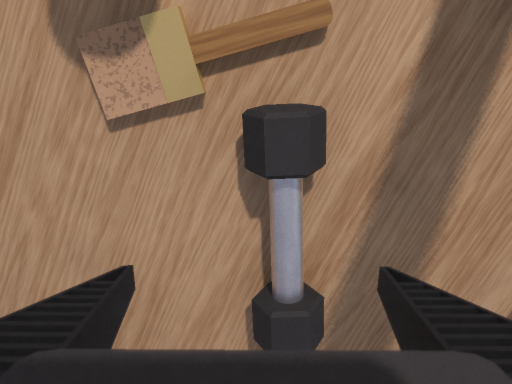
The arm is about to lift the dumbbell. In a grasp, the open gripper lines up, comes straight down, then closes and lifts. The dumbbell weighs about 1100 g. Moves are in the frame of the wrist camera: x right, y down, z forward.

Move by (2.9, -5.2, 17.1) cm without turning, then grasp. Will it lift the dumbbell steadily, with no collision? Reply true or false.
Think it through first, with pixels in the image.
Open fingertips: (241, 159) and (349, 159)
Their height above the table: 0.4 cm
Way in: clear.
The fingers overlap it by 4.5 cm from their tips.
Width at the pads: 5.5 cm
Once gripped, the pads press on it head-on.
Weight: about 1100 g
Center of mass: (286, 235), 5.1 cm horizontally from the middle of where it's gripped
That's more twist than the pads can resist.
Answer: false

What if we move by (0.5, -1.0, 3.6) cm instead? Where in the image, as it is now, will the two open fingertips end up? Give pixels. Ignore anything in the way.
(171, 236) and (364, 237)

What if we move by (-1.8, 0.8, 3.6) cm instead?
(116, 278) and (310, 278)

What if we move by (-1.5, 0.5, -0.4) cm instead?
(83, 296) and (335, 297)

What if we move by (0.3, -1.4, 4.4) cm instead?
(171, 222) and (355, 223)
